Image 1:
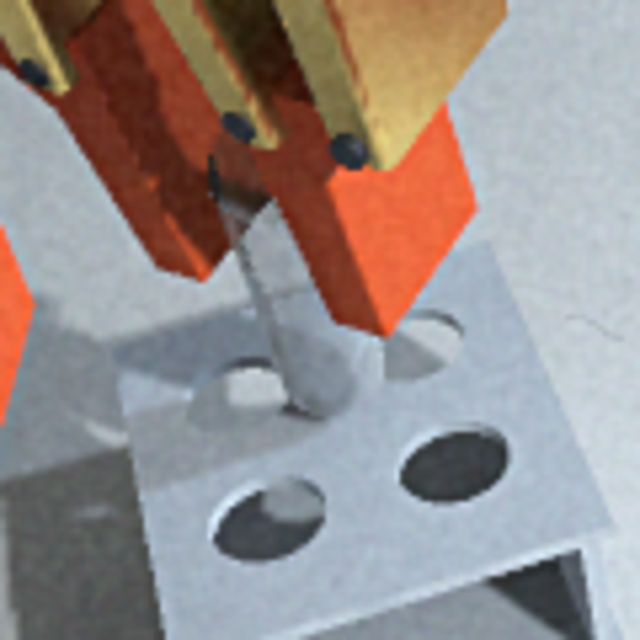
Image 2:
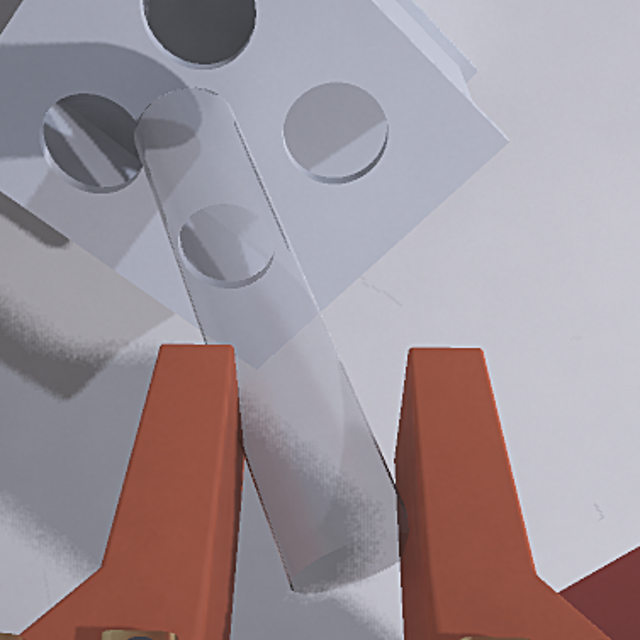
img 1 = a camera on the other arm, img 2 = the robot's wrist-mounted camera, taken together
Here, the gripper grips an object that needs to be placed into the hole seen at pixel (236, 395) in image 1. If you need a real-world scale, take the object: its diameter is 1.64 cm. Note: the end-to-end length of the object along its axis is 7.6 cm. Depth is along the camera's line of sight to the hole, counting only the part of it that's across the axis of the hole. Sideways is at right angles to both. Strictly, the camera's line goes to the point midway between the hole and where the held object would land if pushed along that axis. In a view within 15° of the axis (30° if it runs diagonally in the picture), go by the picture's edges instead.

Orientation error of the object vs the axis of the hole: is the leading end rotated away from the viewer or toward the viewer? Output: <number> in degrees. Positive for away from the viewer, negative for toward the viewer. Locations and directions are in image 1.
28
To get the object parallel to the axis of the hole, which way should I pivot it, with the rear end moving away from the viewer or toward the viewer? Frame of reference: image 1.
Away
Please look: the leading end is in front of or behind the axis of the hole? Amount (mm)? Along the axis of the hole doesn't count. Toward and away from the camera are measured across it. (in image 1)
In front, 8.2 mm
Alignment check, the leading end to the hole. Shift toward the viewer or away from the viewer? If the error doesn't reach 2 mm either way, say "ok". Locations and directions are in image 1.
Away
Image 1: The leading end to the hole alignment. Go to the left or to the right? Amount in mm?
Left, 15.6 mm
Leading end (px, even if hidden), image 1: (333, 370)
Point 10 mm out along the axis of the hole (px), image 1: (223, 349)
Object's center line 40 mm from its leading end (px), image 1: (305, 275)
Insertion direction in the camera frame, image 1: [0.09, 0.78, 0.62]
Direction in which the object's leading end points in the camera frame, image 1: [-0.05, 0.41, 0.91]
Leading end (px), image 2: (183, 126)
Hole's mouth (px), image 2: (92, 145)
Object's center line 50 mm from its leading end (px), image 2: (284, 383)
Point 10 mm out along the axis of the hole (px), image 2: (81, 171)
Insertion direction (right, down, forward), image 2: [0.00, -0.65, 0.76]
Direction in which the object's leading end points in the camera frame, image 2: [-0.33, -0.83, 0.45]
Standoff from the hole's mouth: 6.5 mm
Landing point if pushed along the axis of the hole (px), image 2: (187, 111)
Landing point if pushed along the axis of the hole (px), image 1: (340, 399)
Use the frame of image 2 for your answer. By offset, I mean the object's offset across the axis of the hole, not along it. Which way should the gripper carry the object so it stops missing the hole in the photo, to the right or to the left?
It should carry it to the left.
